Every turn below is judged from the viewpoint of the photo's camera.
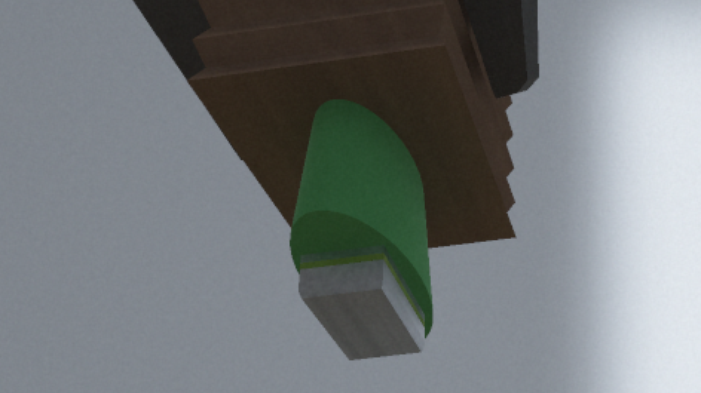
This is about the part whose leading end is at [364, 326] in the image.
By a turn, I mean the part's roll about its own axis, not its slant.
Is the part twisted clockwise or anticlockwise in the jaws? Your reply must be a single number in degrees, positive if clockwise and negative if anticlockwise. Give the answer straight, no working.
+11.1

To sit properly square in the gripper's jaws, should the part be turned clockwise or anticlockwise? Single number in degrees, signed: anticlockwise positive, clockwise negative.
+11.1
